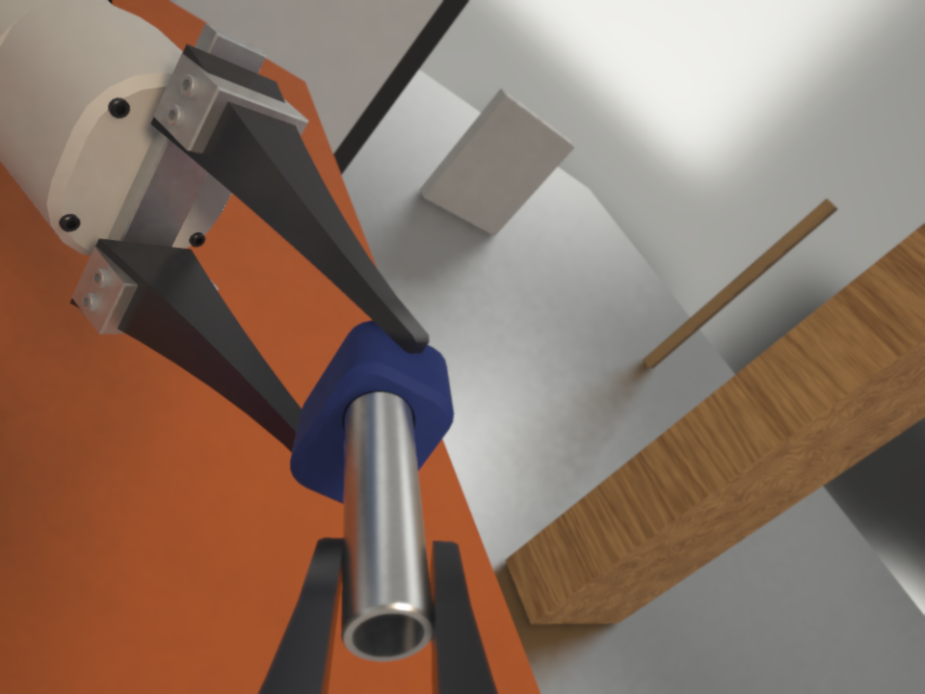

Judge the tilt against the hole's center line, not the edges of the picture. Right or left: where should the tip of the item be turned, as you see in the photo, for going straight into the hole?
right

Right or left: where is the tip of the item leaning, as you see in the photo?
left

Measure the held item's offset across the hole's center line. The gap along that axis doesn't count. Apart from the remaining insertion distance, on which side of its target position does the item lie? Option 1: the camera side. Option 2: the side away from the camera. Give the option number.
1

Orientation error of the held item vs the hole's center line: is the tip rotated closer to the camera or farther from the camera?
Closer

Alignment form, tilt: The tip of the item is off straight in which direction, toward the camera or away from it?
The tip is off straight by 7° toward the camera.
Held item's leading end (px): (378, 418)
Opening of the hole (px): (378, 422)
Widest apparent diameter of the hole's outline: 73 px
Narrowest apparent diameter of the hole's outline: 61 px
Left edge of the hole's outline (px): (341, 421)
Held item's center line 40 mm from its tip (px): (386, 588)
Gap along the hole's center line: 2 mm
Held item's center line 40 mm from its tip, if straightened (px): (374, 567)
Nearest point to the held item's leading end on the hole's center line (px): (378, 427)
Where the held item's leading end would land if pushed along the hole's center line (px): (379, 413)
